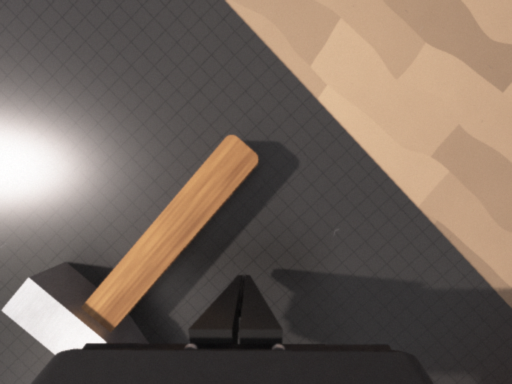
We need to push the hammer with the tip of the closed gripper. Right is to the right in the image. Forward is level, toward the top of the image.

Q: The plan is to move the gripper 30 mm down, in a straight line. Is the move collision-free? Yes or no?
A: No

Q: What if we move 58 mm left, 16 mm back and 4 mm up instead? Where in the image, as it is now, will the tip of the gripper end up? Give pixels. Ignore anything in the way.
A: (152, 305)

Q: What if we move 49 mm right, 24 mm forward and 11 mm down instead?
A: (317, 236)
